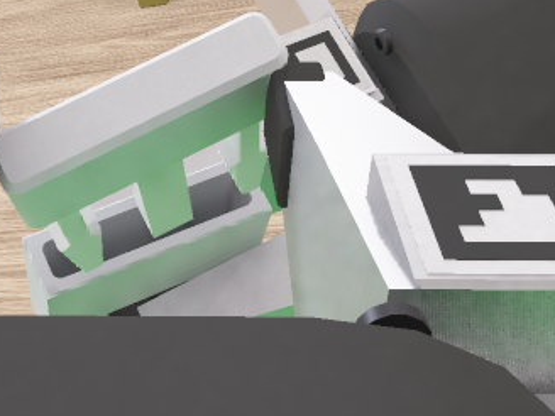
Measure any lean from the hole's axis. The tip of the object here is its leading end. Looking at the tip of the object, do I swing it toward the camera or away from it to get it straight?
Toward

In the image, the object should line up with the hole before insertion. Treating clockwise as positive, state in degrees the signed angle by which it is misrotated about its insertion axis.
-1.9°

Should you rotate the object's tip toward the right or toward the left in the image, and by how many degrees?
Toward the left, 7.3°

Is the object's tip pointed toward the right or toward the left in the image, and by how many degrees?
Toward the right, 7.3°

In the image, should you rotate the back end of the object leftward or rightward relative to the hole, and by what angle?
Rightward, 7.3°

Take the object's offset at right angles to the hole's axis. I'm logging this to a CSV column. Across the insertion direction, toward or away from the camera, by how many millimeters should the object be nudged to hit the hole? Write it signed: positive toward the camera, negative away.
-1.7

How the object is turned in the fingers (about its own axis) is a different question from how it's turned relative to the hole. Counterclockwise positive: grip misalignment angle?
+26.0°

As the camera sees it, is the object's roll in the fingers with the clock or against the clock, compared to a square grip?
against the clock

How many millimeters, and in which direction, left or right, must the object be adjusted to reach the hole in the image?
2.5 mm, left

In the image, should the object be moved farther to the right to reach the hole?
No
